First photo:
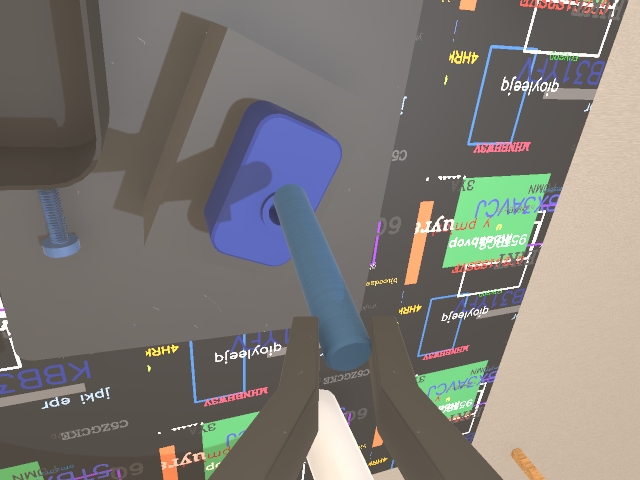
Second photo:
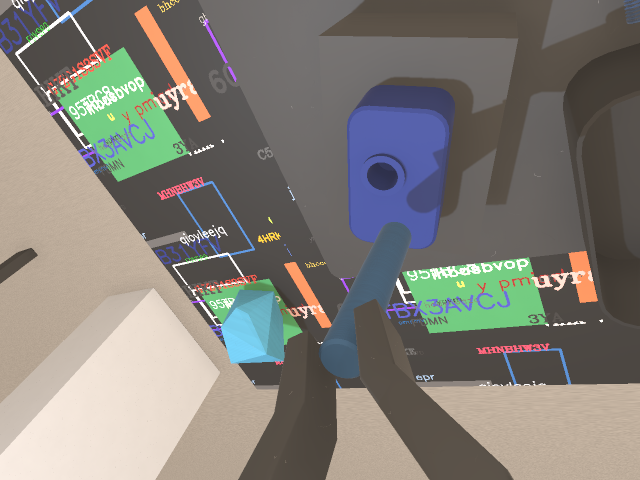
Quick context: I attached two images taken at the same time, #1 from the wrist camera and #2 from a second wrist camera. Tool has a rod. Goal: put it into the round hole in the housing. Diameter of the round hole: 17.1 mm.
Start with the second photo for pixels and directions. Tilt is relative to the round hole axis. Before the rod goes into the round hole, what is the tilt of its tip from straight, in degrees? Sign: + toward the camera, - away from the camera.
-10°
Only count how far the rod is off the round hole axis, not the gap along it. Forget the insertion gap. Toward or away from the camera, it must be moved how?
Toward the camera
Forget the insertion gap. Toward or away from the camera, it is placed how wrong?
Too far away from the camera
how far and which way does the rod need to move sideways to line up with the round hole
18 mm left
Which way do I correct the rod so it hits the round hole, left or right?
left
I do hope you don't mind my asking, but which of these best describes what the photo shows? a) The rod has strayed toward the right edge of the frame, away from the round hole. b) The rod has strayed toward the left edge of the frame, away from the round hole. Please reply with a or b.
a
